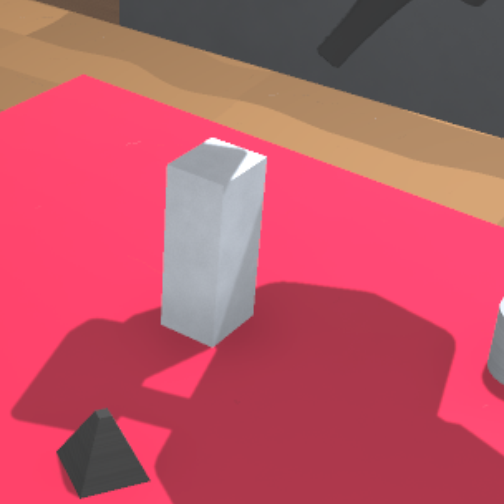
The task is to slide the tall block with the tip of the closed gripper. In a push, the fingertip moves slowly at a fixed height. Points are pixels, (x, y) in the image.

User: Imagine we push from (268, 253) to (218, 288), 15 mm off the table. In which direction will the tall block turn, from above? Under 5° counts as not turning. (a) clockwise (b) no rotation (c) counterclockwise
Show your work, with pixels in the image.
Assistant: In the image, it goes mostly left.
The center of mass is at (212, 243). Projected to the push's height, it's at (208, 294).
The push's line passes through the center of mass.
Pushing left, through the center of mass, slides it with almost no turn.
Answer: b
